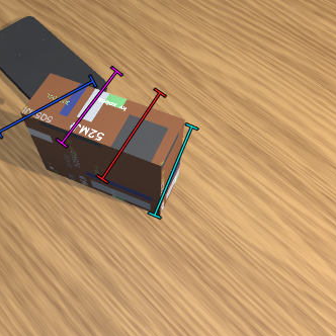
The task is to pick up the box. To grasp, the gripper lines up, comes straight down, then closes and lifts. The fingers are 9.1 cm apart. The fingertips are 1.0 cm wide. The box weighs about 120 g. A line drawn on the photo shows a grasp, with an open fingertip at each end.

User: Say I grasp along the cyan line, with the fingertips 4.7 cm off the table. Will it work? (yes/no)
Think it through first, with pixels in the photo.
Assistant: Open fingertips: [154, 215] and [191, 126]
Way in: clear.
The fingers overlap it by 4.2 cm from their tips.
Width at the pads: 4.5 cm
Once gripped, the pads press on it head-on.
Weight: about 120 g
Center of mass: [107, 147], 6.0 cm horizontally from the middle of where it's gripped
The pads can hold that.
Answer: yes
